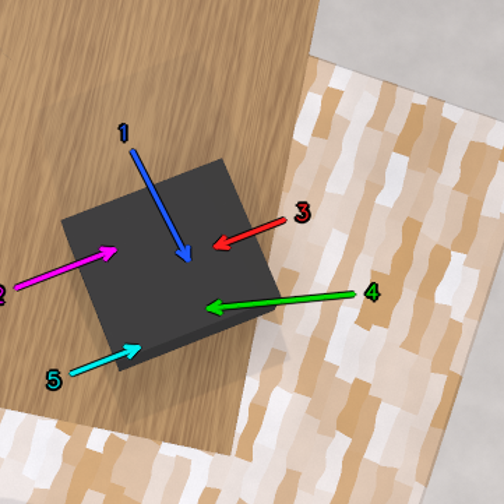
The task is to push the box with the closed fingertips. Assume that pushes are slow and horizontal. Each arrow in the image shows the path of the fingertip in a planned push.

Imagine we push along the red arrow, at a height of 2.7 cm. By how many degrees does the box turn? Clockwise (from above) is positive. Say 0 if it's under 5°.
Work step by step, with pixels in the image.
The push goes from [283, 220] to [215, 246].
In the image, it goes mostly left.
The center of mass is at [170, 266].
The push's line passes through the center of mass.
Pushing left, through the center of mass, slides it with almost no turn.
Answer: 0
